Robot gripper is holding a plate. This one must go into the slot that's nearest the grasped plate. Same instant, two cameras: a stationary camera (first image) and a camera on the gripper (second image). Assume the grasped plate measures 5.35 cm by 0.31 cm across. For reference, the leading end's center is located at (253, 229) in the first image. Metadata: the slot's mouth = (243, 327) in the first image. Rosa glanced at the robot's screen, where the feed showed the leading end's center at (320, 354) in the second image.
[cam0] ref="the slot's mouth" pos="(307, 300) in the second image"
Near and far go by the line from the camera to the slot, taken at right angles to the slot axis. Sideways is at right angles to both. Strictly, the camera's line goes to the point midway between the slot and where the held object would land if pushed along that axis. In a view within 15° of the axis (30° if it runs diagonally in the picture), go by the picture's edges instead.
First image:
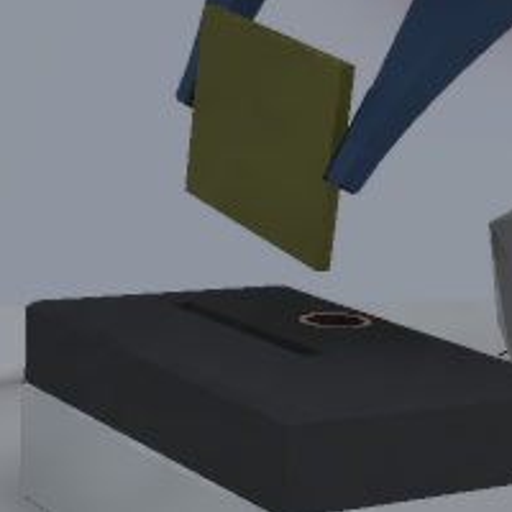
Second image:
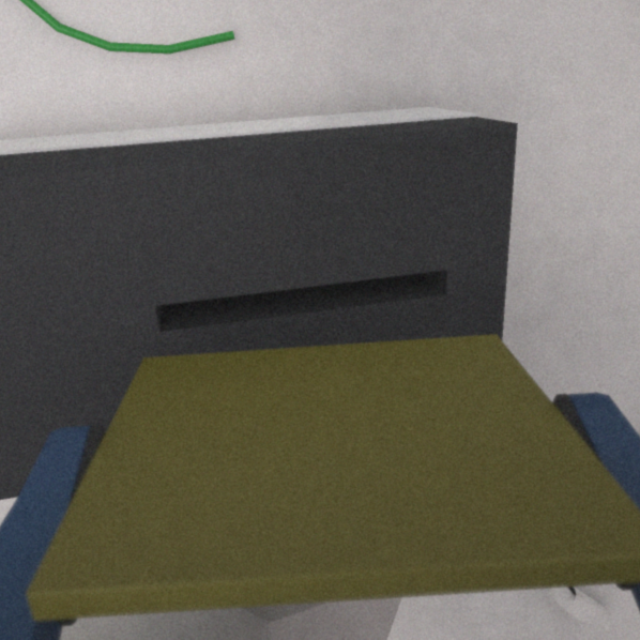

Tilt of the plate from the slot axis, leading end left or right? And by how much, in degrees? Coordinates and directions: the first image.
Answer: Left, 4 degrees
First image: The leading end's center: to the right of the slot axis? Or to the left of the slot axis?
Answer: Right
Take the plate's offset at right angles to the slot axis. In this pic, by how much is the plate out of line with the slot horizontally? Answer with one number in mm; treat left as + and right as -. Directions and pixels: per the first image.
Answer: -1 mm
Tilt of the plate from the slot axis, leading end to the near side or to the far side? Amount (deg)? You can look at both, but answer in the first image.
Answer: Far side, 8 degrees
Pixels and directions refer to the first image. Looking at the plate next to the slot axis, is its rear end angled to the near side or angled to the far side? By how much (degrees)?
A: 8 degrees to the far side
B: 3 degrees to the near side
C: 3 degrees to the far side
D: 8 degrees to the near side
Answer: D
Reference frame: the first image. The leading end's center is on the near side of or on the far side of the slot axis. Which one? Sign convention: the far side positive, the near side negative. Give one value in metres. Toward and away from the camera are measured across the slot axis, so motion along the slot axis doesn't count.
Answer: -0.002
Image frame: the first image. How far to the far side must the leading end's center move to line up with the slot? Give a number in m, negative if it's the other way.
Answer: 0.002
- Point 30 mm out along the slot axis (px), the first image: (250, 182)
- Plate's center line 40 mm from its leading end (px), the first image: (275, 34)
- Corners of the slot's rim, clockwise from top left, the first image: (169, 303), (190, 302), (327, 354), (304, 356)
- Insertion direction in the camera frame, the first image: [-0.06, 0.98, 0.17]
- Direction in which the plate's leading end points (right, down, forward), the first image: [-0.15, 0.94, 0.30]
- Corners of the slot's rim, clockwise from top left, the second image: (155, 305), (447, 269), (446, 294), (159, 332)
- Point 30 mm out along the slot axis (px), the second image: (350, 384)
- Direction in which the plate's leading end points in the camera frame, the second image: [-0.02, -0.31, 0.95]
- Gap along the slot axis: 0.021 m
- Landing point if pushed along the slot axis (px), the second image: (296, 301)
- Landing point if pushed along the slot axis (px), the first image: (249, 329)
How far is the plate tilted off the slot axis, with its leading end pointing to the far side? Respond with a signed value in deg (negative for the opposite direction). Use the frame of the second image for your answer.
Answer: 4
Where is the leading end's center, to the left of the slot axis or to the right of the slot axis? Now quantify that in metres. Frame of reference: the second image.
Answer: Left, 0.002 m
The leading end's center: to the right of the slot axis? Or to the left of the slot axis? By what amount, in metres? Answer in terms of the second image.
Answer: Left, 0.002 m
